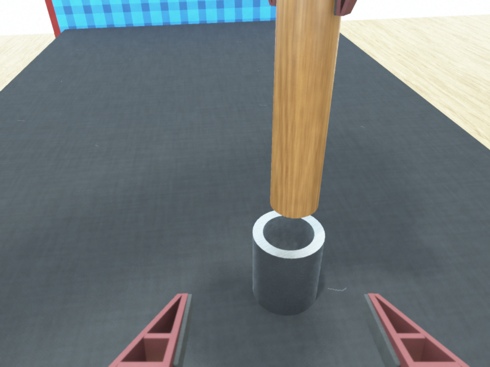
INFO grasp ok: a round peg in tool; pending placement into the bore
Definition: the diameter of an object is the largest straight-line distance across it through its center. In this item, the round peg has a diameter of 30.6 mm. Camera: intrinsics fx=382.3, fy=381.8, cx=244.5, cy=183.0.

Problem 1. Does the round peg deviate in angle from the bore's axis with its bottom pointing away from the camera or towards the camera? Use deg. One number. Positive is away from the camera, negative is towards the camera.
0
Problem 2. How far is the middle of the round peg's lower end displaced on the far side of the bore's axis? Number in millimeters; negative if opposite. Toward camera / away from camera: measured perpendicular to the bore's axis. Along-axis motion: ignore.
-1
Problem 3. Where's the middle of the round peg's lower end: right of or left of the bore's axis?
Right
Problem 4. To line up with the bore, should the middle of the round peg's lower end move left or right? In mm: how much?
Left, 2 mm
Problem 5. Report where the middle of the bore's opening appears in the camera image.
[288, 232]
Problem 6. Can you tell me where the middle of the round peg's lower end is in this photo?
[293, 204]
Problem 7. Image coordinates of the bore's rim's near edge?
[287, 250]
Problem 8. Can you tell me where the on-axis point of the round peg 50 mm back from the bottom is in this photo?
[299, 136]
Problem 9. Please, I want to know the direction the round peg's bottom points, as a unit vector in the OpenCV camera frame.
[0.01, 0.81, 0.58]
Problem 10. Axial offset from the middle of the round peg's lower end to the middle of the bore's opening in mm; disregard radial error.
24 mm
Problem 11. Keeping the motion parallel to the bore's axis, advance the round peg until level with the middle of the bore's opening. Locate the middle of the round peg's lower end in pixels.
[291, 232]
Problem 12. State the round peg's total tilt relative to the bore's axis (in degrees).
0°
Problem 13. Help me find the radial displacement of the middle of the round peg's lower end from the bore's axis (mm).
2 mm
